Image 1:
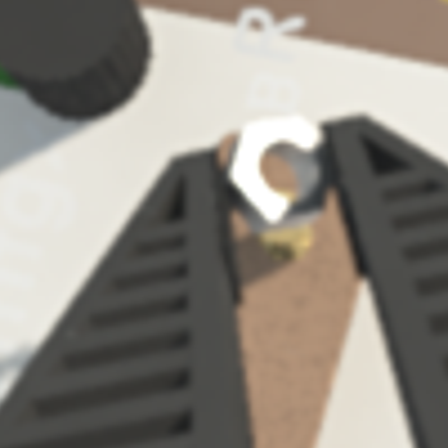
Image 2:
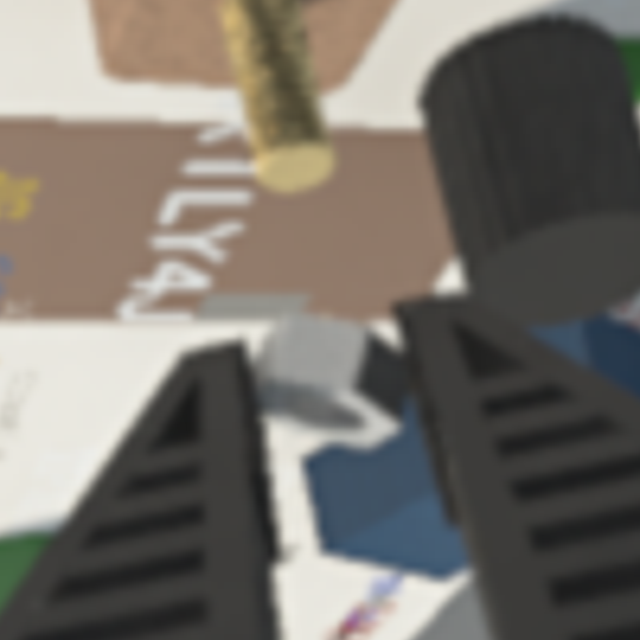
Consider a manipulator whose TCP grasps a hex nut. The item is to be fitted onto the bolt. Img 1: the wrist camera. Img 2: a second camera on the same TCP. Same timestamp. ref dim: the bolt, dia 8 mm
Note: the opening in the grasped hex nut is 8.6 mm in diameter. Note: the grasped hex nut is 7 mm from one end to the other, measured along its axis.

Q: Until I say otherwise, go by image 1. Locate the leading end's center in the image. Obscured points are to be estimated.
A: (268, 184)

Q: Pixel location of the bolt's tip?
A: (280, 216)

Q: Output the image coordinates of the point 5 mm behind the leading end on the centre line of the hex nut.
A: (281, 173)

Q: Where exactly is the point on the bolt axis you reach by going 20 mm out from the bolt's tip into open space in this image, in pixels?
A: (272, 191)

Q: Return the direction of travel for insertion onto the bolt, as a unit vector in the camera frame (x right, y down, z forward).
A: [0.12, 0.16, 0.98]

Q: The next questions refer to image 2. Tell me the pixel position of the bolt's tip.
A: (296, 169)

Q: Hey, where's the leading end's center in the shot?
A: (339, 346)

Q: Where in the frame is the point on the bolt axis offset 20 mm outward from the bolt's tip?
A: (335, 350)

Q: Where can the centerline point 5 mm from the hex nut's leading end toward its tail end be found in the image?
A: (326, 395)

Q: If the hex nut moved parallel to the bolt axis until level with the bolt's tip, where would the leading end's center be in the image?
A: (301, 174)

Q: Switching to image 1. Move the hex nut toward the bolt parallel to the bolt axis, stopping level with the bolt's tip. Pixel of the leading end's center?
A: (275, 209)

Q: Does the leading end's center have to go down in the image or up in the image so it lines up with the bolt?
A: Down

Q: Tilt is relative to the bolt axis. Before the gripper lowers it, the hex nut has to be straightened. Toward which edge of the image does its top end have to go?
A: Left

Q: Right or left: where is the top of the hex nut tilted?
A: right

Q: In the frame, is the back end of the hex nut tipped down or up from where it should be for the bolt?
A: up

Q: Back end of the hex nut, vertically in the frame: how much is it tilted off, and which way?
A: 7°, up

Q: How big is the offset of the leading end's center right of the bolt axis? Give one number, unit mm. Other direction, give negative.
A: -0.6
